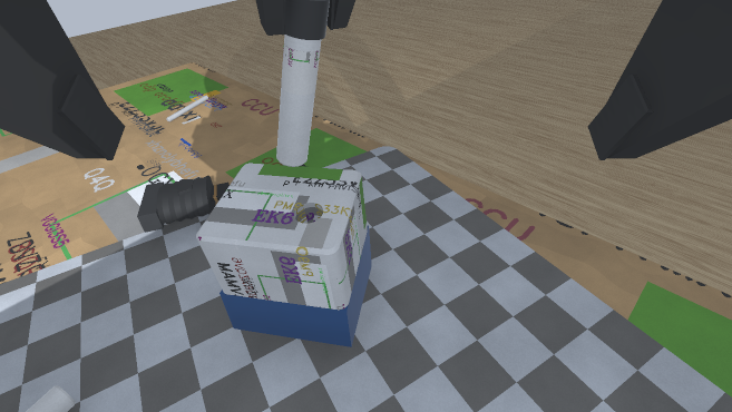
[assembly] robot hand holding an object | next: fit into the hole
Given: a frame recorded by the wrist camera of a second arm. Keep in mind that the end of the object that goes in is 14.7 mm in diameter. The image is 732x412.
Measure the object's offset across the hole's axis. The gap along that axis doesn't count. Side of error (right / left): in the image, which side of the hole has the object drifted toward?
Left
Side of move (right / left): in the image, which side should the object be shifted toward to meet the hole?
Right
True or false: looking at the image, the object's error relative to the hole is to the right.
False
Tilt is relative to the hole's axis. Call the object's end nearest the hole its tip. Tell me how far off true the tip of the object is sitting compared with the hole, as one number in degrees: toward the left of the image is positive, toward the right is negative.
15°
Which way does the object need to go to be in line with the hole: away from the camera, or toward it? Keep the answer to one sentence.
It needs to go toward the camera.
